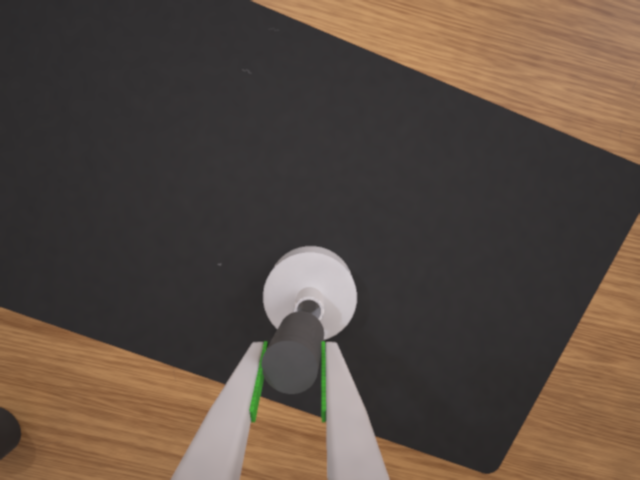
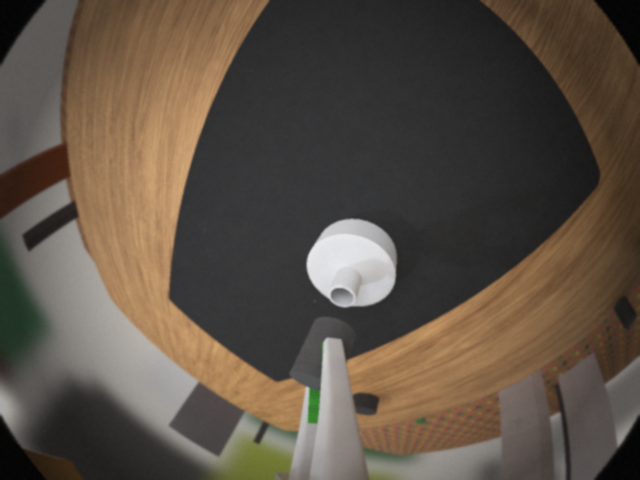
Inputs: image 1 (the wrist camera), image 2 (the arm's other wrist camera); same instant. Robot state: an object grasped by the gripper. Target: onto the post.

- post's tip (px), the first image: [308, 311]
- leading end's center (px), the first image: [301, 332]
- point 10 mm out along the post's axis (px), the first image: [307, 319]
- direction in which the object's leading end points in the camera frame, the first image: [0.10, -0.15, 0.98]
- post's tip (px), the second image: [341, 296]
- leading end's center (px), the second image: [334, 329]
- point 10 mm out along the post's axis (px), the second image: [336, 311]
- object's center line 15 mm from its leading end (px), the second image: [323, 358]
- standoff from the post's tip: 19 mm
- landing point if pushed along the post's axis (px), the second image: [344, 301]
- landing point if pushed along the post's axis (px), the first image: [303, 315]
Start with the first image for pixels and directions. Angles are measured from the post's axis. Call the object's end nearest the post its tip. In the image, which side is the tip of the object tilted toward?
Right
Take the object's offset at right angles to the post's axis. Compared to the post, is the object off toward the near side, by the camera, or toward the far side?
Toward the far side, 2 mm.
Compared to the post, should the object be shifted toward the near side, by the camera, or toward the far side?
Toward the near side, 2 mm.
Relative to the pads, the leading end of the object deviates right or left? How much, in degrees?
5.7° right
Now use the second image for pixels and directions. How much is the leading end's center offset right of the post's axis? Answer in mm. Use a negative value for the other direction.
2
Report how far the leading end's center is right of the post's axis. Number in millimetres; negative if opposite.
2
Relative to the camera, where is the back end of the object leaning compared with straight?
Away from the camera
